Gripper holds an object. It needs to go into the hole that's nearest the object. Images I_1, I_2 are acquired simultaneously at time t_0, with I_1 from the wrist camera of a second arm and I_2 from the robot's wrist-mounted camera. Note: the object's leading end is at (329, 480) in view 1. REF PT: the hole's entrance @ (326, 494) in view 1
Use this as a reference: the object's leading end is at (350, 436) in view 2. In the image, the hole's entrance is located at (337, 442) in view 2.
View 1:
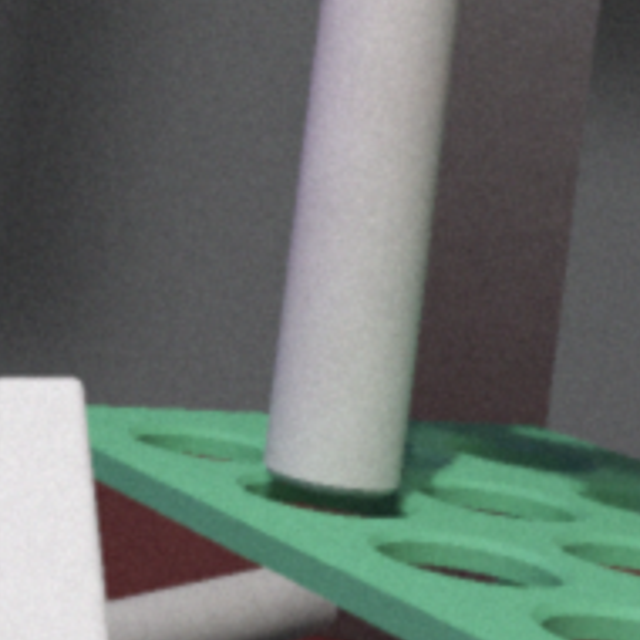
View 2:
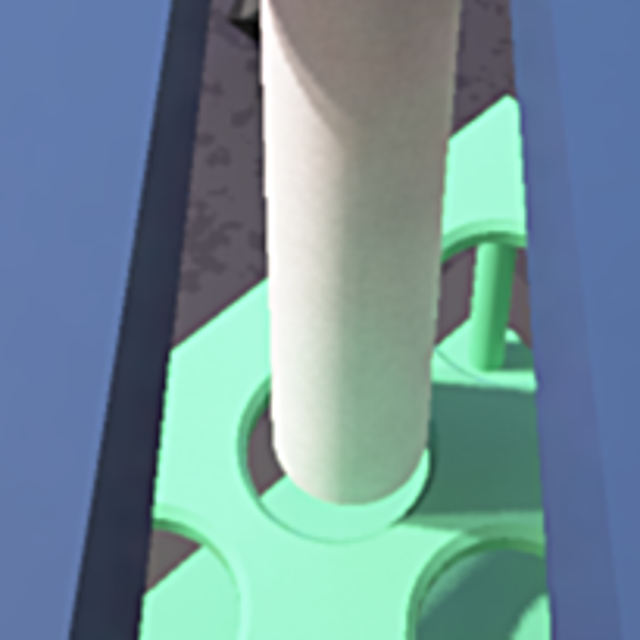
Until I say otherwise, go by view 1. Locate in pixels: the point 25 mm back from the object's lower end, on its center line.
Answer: (356, 269)
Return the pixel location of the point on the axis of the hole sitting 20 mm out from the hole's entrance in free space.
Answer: (348, 324)
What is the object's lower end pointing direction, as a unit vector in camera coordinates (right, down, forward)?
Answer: [-0.13, 0.99, -0.01]
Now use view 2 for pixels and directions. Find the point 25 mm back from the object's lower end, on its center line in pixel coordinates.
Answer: (353, 297)
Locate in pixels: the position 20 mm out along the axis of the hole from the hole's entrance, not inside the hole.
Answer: (339, 335)
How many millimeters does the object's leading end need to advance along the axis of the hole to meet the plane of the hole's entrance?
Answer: 1.4 mm
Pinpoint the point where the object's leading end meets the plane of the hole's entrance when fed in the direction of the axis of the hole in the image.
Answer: (350, 443)
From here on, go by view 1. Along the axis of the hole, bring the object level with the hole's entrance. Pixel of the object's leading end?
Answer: (328, 492)
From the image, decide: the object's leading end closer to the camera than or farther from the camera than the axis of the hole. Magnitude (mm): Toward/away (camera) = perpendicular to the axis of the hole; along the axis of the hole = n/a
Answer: 1.4 mm farther
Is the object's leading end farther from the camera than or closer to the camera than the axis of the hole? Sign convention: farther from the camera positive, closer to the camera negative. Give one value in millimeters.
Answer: 1.4
